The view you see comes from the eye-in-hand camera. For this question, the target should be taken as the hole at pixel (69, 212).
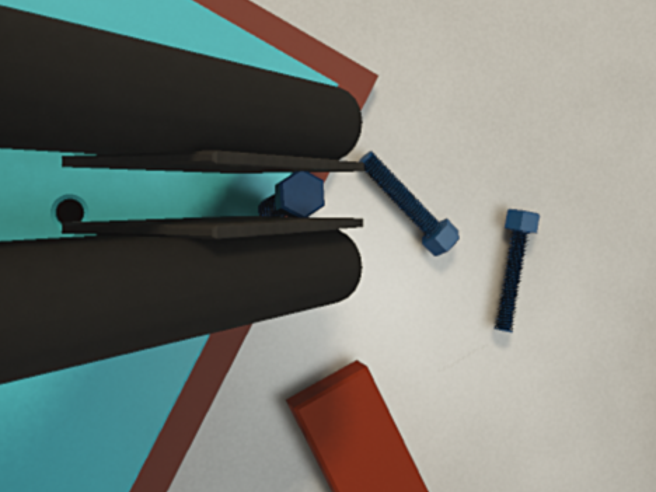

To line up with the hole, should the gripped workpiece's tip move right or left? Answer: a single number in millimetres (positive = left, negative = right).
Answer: 32.0
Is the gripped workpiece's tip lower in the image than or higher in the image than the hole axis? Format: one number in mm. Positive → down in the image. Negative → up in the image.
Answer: -0.4
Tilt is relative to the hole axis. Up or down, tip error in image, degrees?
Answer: Down 6°
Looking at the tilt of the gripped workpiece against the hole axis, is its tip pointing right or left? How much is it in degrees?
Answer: Right, 1 degree
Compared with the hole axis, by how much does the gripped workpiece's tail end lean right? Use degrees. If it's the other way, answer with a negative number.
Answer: -1
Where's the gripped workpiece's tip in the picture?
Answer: (269, 210)
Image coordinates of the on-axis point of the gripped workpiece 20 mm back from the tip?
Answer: (296, 196)
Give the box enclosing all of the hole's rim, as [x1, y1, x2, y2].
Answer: [54, 198, 84, 227]
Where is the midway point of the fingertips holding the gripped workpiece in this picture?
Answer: (295, 194)
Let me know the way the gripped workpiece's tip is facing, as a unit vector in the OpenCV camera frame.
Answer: [-0.19, 0.11, 0.98]
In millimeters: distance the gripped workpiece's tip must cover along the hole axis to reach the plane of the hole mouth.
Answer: Can't tell exactly when looking along the axis: probably 0 to 7 mm. A look from the side would help.
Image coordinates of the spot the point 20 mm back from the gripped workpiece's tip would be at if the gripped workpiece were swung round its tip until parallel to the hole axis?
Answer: (298, 212)
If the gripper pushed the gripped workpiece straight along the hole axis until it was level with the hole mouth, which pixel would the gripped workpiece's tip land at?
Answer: (266, 209)
